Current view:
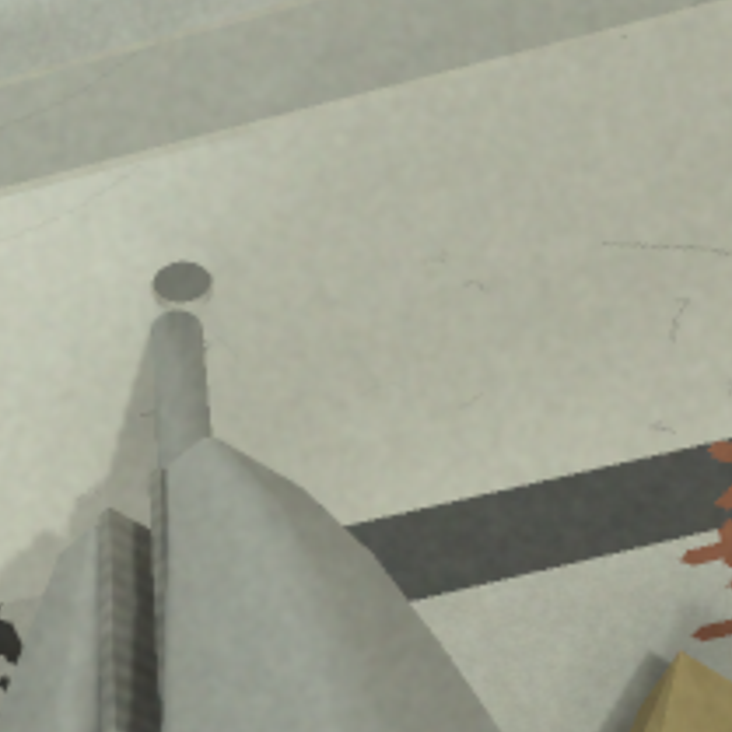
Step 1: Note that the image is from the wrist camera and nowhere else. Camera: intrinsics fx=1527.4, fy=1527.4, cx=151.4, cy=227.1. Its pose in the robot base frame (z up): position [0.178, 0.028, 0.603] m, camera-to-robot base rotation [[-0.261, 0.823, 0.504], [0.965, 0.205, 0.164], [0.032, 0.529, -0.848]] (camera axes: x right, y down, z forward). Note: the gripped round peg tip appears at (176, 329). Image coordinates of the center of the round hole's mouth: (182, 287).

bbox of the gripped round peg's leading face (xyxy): [151, 310, 202, 347]
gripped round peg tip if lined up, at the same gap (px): (183, 290)
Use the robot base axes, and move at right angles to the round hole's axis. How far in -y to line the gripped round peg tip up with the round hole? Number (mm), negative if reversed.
+0.6
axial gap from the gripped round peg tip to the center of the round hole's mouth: 0.4 mm
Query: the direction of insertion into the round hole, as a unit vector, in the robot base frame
[0.00, 0.00, -1.00]
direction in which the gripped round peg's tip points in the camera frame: [-0.04, -0.63, 0.78]
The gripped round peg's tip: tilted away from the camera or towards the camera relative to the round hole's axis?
towards
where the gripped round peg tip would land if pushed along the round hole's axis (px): (176, 326)
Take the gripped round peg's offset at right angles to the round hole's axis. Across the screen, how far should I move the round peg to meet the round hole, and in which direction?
0.8 mm to the right
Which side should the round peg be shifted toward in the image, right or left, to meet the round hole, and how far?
Right, 0.8 mm
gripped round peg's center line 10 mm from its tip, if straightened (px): (182, 400)
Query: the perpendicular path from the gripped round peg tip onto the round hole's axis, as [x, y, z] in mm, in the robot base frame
[-4.2, -0.6, 0.0]
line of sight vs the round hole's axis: 34°
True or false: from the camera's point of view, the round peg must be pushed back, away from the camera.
False
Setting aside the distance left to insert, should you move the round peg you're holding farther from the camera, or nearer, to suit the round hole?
Nearer
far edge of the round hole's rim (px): (184, 313)
